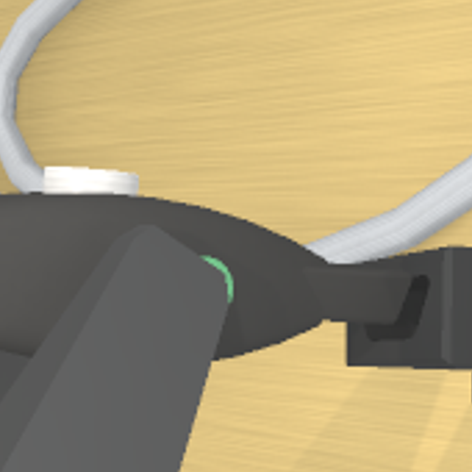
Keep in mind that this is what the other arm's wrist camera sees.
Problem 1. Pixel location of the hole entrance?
(391, 309)
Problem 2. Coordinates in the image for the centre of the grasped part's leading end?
(379, 294)
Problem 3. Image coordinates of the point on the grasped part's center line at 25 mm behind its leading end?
(29, 271)
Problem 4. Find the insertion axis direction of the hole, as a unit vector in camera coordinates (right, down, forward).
[0.93, 0.04, 0.36]
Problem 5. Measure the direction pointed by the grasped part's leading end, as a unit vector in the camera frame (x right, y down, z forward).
[0.95, 0.04, 0.32]
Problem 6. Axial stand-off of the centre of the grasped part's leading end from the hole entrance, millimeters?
0.3 mm
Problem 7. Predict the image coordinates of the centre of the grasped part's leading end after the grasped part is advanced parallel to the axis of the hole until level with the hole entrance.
(383, 295)
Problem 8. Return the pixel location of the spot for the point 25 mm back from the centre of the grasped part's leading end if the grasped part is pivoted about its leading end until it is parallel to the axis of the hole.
(35, 270)
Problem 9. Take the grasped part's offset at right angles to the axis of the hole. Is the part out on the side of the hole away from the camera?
Yes
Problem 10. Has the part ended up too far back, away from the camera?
Yes
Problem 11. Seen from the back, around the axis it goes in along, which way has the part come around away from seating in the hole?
Clockwise
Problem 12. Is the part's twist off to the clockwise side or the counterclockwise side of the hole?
clockwise
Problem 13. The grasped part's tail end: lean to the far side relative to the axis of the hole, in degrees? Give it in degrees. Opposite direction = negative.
3
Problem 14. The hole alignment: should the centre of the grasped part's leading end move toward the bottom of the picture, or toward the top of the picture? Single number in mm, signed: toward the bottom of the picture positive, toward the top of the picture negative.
1.0
